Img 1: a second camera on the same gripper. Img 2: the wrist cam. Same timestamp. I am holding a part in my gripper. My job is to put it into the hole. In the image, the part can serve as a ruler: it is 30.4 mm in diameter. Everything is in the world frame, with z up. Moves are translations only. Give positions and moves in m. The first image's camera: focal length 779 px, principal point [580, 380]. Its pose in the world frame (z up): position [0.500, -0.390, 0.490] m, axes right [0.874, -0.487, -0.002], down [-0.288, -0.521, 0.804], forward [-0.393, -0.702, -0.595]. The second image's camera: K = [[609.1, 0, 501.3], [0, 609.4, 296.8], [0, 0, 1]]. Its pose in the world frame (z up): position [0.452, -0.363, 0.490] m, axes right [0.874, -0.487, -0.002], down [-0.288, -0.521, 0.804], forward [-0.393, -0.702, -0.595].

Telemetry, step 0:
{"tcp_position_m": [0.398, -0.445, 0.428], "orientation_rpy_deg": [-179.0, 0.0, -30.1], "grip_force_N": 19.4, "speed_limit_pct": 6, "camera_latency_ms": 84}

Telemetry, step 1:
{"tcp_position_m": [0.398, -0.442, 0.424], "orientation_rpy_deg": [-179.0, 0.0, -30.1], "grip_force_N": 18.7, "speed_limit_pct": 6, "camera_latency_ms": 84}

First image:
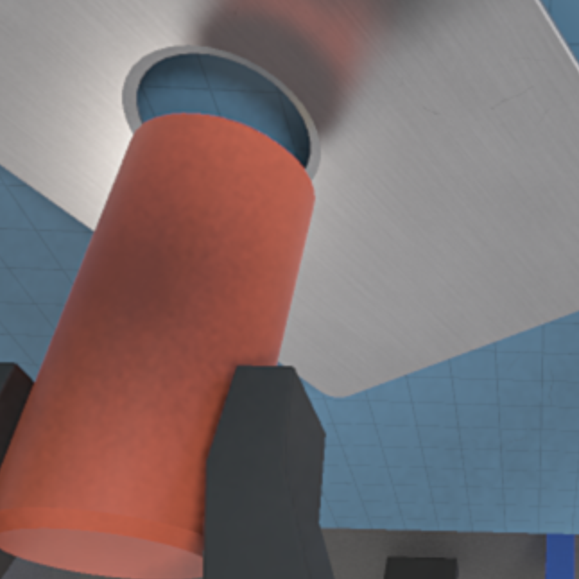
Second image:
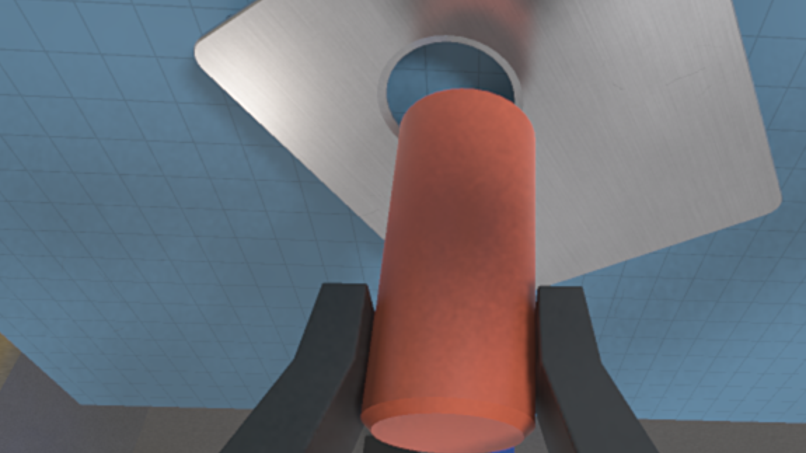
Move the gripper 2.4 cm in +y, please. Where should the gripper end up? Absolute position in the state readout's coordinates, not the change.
[0.398, -0.418, 0.424]
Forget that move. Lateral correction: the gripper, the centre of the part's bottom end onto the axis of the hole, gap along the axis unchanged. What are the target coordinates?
[0.393, -0.441, 0.424]
